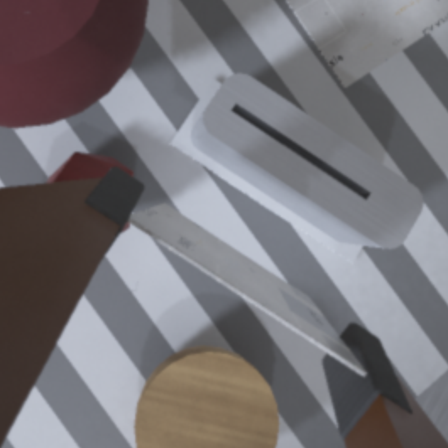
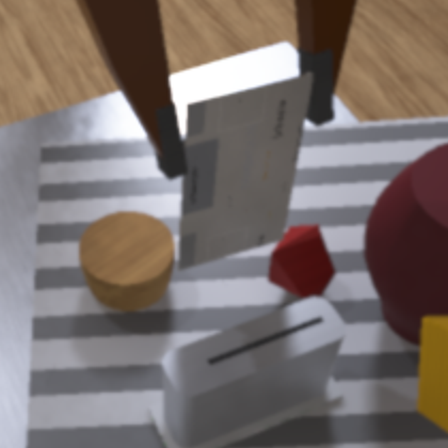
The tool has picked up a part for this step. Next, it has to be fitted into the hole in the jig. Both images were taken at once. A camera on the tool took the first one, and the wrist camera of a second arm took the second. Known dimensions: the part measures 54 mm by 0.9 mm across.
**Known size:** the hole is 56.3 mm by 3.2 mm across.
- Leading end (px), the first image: x=236, y=251
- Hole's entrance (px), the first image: x=301, y=152
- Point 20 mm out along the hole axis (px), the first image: x=317, y=146
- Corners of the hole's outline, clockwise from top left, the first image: x=235, y=102, x=371, y=192, x=366, y=200, x=230, y=110
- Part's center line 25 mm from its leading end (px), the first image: x=237, y=259
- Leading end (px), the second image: x=231, y=255
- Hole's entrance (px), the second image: x=266, y=340
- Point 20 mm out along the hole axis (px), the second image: x=271, y=314
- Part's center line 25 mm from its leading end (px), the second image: x=236, y=212
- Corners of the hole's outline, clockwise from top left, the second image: x=206, y=359, x=320, y=316, x=324, y=321, x=209, y=365
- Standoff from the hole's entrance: 12.4 mm
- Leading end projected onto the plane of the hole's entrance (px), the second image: x=229, y=272
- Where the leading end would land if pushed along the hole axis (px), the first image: x=230, y=249
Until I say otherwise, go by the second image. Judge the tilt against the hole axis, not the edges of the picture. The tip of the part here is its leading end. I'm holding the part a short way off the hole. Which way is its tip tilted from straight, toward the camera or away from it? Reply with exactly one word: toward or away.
toward
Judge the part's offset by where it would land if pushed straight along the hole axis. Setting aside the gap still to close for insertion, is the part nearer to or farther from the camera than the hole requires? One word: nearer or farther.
farther
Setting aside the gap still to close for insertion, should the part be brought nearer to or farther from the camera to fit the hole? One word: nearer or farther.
nearer
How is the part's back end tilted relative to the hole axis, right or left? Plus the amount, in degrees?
0.4 degrees right
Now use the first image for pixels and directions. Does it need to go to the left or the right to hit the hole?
right
